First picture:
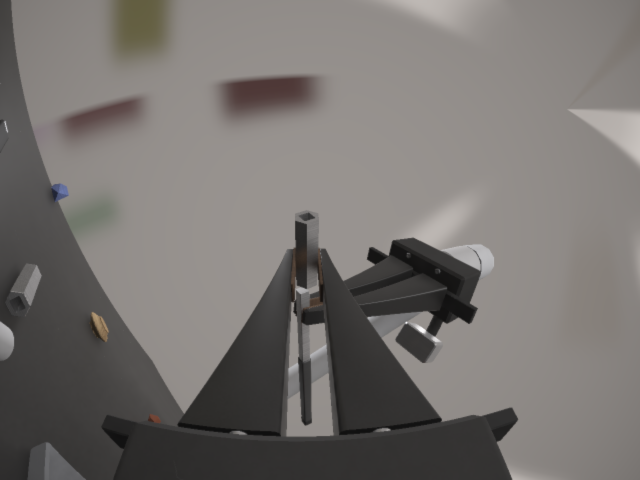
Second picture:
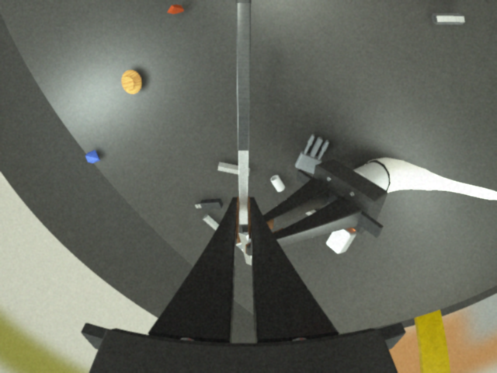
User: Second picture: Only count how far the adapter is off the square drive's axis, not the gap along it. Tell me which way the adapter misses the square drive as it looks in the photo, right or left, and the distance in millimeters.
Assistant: Right, 2.3 millimeters

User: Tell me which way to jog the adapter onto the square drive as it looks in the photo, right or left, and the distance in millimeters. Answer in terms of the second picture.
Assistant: Left, 2.3 millimeters

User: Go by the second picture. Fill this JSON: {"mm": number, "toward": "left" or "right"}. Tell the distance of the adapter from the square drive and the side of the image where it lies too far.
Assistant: {"mm": 2.3, "toward": "right"}

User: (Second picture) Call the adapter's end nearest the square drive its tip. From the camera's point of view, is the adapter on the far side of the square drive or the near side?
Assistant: The near side

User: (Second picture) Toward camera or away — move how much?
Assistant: 1.7 mm away from the camera.

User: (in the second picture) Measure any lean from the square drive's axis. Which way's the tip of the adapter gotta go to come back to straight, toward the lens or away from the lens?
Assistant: Away

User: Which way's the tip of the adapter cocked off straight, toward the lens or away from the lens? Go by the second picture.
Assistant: Toward

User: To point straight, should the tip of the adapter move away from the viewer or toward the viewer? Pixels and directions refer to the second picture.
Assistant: away

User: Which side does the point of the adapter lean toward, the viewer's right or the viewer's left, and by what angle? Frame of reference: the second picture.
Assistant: The viewer's left, 8.4°

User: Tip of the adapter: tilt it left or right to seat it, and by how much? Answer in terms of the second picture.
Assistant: Right by 8.4°
